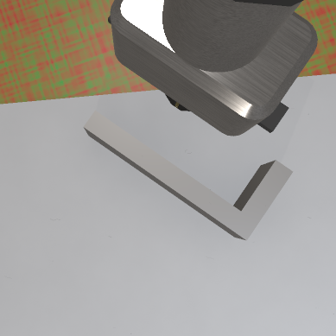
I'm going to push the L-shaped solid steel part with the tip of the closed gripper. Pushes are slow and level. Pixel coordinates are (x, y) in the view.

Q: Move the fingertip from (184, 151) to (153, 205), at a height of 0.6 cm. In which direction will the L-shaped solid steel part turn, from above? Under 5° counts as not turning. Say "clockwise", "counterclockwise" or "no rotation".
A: counterclockwise
